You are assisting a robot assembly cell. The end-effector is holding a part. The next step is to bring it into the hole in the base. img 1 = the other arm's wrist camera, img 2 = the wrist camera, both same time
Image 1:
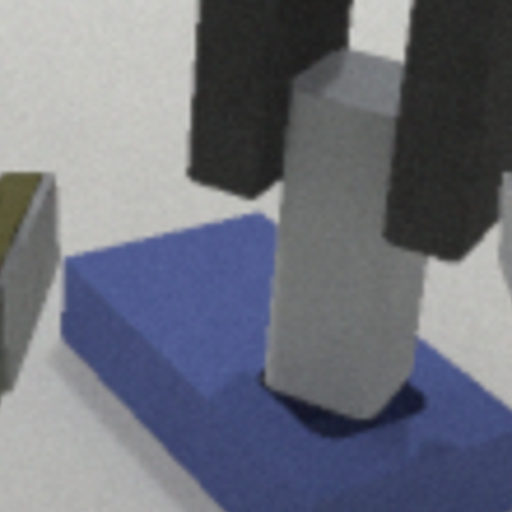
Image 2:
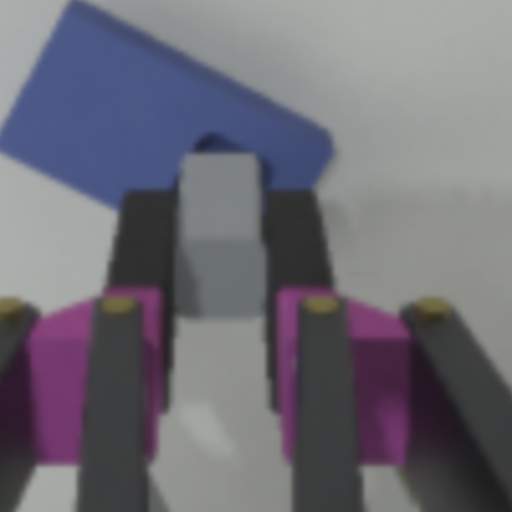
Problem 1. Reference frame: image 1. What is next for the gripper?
Turn the part 29° clockwise, as seen from its rear end. Then push it straight in.
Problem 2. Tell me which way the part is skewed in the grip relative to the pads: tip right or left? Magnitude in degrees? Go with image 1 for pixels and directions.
0°
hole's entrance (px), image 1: (341, 389)
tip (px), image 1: (338, 373)
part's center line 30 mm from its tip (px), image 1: (364, 151)
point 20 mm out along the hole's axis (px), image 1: (358, 246)
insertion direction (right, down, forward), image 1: [-0.08, 0.90, 0.42]
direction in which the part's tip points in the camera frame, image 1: [-0.08, 0.90, 0.42]
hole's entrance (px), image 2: (222, 182)
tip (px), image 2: (219, 188)
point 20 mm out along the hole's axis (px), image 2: (222, 224)
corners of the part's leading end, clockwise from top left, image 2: (181, 152), (258, 152), (257, 223), (182, 223)
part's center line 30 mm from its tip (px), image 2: (219, 256)
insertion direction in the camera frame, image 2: [0.00, -0.28, 0.96]
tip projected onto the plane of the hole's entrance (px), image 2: (219, 183)
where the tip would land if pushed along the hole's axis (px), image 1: (337, 389)
